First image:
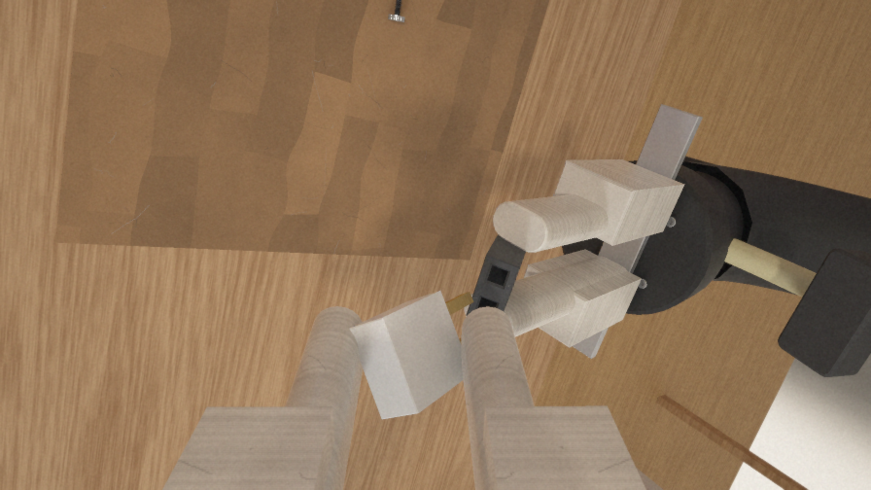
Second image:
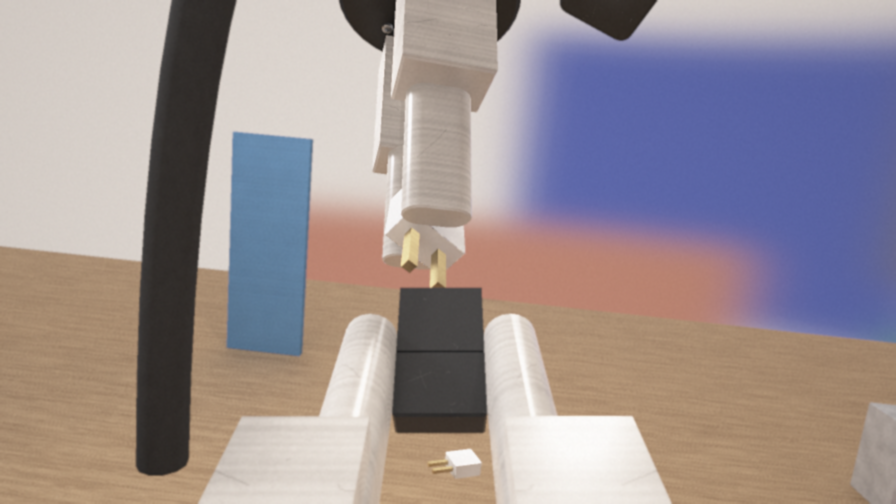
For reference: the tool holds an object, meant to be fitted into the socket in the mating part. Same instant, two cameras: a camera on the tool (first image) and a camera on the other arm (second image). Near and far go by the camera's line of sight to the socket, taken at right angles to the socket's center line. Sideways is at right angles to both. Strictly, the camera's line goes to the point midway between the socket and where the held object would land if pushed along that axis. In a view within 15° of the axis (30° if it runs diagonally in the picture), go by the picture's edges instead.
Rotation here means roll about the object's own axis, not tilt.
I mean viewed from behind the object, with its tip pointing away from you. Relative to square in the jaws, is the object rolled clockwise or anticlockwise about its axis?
anticlockwise

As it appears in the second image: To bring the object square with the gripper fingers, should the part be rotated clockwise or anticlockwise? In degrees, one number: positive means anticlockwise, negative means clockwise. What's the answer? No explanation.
+26

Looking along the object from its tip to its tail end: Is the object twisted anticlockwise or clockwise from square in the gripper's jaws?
clockwise

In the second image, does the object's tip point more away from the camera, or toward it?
toward

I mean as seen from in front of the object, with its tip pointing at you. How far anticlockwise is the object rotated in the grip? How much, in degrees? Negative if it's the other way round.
-26
